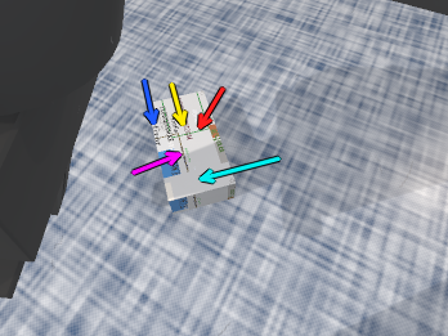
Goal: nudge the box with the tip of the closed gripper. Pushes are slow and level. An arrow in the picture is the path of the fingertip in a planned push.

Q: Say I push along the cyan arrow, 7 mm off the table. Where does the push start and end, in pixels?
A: From (278, 158) to (201, 178)

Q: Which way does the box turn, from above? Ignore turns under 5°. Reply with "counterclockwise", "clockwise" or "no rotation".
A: clockwise
